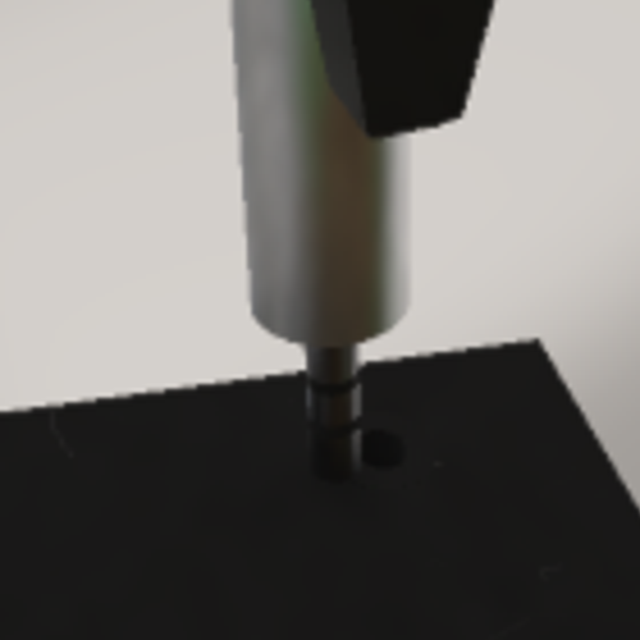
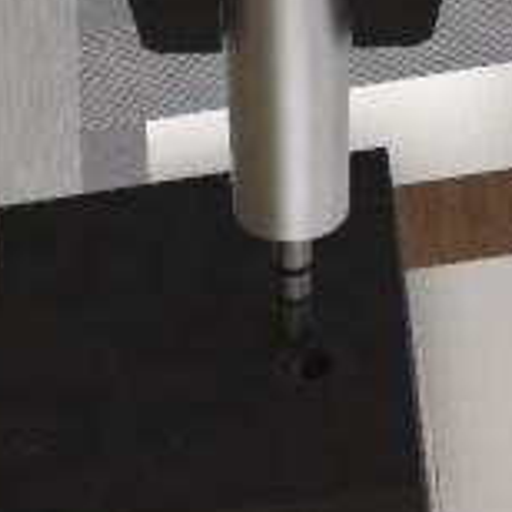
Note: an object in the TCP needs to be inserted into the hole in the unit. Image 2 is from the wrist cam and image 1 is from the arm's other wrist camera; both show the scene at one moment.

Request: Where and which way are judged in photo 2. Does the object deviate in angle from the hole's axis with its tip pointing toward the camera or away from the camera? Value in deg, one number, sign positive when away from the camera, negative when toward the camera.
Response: -6
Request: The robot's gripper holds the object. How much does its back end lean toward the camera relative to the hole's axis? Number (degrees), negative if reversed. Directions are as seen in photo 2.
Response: -6
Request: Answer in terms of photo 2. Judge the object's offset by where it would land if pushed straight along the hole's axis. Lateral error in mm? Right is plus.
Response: -1 mm
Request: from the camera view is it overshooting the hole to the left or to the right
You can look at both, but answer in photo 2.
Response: to the left
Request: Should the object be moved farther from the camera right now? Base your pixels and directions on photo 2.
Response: No
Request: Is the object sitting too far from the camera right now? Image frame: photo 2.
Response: Yes
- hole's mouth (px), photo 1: [380, 449]
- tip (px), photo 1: [335, 471]
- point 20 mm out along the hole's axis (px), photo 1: [428, 219]
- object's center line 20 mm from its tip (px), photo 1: [327, 219]
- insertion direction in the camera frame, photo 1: [-0.13, 0.62, 0.78]
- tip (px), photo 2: [293, 332]
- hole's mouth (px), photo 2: [314, 364]
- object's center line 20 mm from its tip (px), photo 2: [289, 148]
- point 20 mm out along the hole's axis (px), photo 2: [277, 199]
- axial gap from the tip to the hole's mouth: 0 mm
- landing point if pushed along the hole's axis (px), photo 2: [294, 335]
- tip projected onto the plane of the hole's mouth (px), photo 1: [334, 475]
